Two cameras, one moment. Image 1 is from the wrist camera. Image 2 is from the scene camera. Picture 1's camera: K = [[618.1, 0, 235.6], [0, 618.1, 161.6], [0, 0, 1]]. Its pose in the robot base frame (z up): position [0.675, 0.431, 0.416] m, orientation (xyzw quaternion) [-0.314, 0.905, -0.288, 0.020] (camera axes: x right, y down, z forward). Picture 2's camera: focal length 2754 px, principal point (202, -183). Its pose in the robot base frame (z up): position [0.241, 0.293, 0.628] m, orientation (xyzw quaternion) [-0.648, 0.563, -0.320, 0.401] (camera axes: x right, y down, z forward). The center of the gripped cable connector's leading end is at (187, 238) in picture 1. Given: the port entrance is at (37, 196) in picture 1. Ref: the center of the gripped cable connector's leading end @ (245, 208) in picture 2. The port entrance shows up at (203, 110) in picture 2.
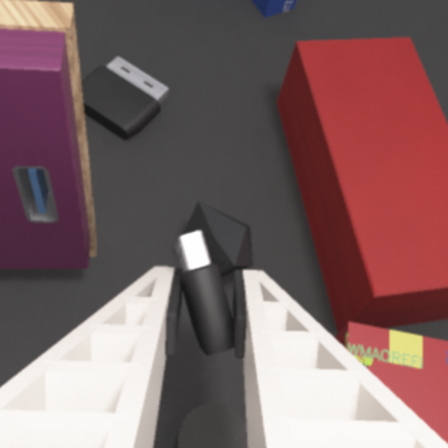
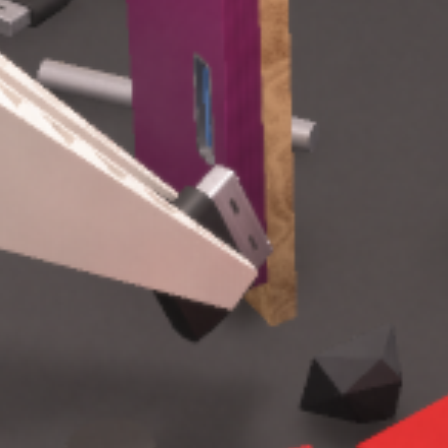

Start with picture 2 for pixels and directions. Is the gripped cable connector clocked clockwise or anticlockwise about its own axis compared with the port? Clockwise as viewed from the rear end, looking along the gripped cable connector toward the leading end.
anticlockwise
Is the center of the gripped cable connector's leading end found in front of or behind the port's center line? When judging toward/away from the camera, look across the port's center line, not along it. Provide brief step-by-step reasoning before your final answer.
Picture 2: leading end at (245, 208), port at (203, 110)
Picture 1: leading end at (187, 238), port at (37, 196)
Let g be the gap along the axis, d the offset away from picture 2's camera, and s the offset downward in picture 2
s ≈ 23.1 mm
In picture 2 it looks -1.3 mm out along the axis: 0.92 g + 0.4 d - 0.01 s = -1.3
In picture 1 it looks 36.1 mm across the axis (right is positive): -0.65 d + 0.76 s = 36.1
Solving: g = 11.2 mm, d = -28.5 mm
=> in front
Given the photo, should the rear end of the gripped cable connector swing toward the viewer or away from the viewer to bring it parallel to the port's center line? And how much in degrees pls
away, 1°
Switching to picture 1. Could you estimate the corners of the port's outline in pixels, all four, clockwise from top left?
(16, 168), (43, 168), (54, 220), (31, 220)
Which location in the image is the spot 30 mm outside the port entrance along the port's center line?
(22, 315)
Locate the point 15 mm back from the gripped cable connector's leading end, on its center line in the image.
(204, 298)
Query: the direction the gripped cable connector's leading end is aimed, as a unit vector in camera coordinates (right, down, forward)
[-0.29, -0.94, 0.17]
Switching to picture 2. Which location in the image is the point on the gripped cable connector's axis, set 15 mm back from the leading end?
(200, 257)
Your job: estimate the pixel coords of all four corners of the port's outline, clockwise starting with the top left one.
(194, 55), (208, 67), (212, 164), (199, 151)
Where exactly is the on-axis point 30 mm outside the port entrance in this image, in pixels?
(85, 152)
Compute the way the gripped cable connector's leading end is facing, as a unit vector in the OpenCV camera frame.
[0.63, -0.63, 0.45]
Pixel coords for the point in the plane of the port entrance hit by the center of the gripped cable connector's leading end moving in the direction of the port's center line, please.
(290, 191)
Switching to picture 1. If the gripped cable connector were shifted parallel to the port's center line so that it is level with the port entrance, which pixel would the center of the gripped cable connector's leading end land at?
(186, 198)
